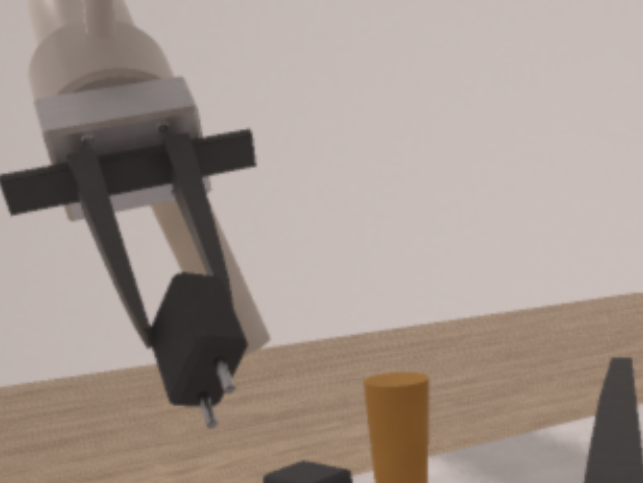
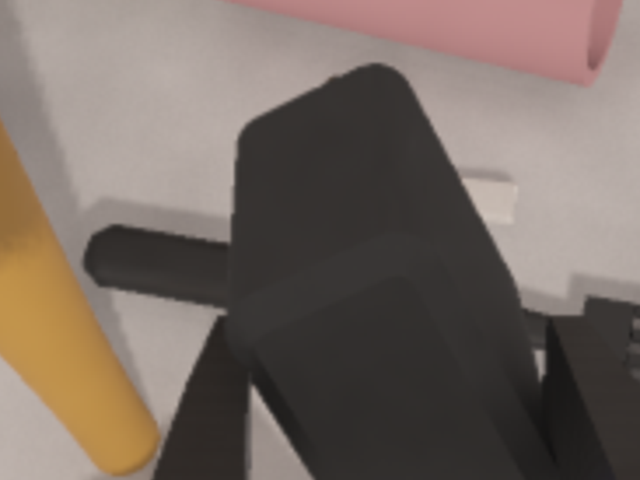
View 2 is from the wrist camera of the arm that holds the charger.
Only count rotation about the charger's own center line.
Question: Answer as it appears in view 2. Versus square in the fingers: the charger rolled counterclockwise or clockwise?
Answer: Counterclockwise

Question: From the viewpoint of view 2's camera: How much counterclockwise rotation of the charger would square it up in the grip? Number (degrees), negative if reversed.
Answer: -28
